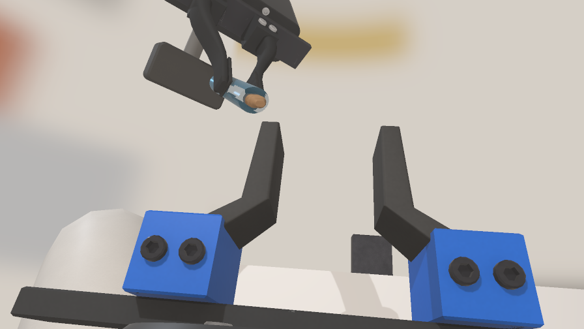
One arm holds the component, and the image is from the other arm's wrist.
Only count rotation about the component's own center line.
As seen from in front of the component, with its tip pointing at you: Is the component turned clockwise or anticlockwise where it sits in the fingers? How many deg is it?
anticlockwise, 21°
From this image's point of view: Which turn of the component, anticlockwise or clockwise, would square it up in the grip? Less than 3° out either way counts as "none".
clockwise
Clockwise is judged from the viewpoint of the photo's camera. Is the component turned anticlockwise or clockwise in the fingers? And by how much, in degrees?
anticlockwise, 21°
